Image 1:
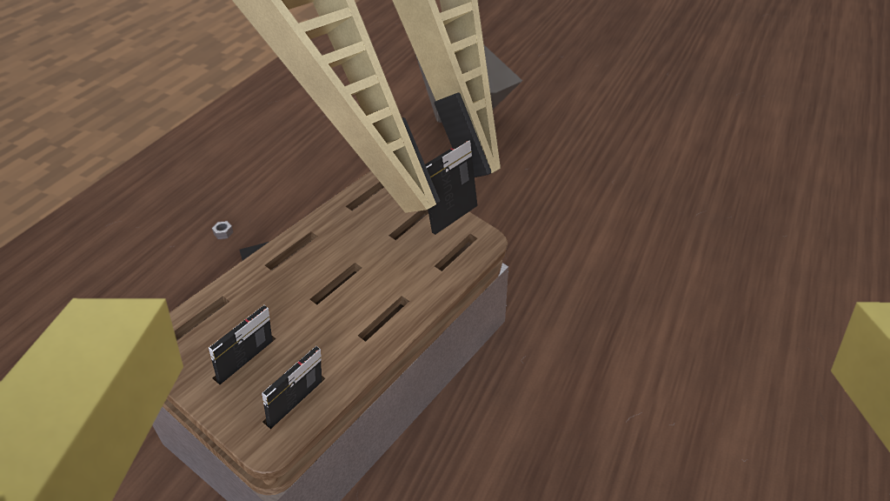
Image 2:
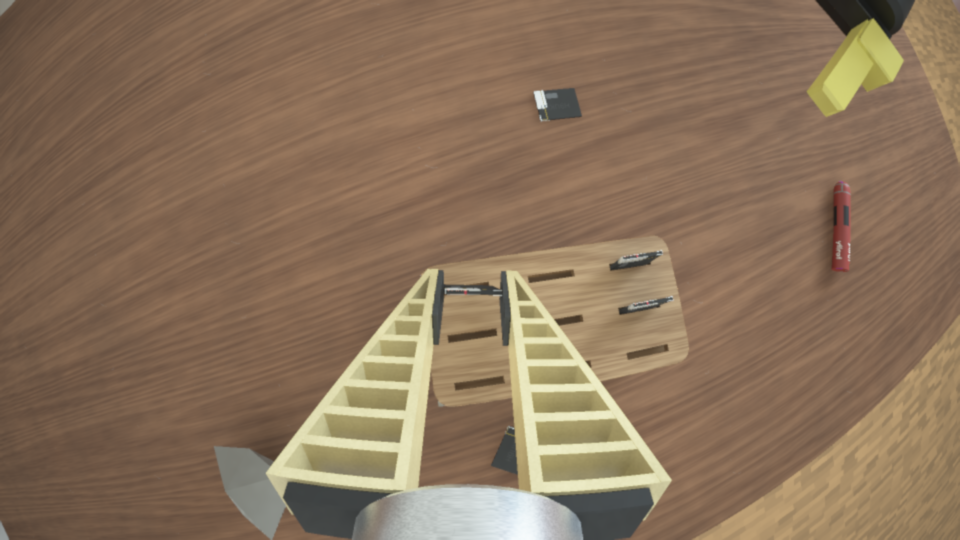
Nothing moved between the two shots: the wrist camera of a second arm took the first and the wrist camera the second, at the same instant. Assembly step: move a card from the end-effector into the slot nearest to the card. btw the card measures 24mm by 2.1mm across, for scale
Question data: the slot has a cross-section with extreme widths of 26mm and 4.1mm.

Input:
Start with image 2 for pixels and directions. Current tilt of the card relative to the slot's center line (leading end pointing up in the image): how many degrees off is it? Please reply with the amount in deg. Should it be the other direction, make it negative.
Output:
15.1

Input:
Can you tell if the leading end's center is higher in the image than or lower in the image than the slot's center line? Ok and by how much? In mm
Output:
Lower, 3 mm

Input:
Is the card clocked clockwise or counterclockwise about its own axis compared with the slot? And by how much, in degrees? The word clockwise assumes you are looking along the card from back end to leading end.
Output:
Clockwise, 9.5°

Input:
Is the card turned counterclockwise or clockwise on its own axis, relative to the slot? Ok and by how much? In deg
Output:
Clockwise, 9.5°

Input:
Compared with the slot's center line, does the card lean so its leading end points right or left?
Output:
Left

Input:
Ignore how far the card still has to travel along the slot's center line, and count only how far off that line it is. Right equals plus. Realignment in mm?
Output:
-2 mm

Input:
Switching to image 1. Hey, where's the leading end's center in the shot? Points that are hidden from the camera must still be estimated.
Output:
(455, 219)

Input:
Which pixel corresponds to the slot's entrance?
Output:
(456, 251)

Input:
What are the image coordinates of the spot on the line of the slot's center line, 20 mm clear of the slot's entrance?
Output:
(463, 219)

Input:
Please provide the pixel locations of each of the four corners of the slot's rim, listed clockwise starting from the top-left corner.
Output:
(434, 266), (470, 233), (477, 238), (441, 271)

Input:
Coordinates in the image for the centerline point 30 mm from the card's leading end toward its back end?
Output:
(446, 157)

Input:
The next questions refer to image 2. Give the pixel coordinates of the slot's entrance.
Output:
(465, 288)

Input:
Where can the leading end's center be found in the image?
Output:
(468, 286)

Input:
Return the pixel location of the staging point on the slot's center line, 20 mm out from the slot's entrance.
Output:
(464, 280)

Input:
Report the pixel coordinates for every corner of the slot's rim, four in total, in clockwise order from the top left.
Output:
(440, 288), (488, 281), (490, 289), (441, 295)

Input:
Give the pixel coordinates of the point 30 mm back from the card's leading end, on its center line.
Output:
(473, 292)

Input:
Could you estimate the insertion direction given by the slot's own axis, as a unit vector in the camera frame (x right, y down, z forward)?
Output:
[-0.02, 0.23, 0.97]

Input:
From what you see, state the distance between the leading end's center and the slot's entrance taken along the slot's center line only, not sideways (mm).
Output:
19 mm

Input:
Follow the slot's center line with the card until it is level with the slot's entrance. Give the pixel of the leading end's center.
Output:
(468, 293)

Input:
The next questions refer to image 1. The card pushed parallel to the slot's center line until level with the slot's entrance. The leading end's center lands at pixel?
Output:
(449, 249)

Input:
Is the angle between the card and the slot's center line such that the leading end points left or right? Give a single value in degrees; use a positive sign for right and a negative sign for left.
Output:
14.9

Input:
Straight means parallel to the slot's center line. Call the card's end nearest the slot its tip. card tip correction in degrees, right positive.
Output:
-14.9
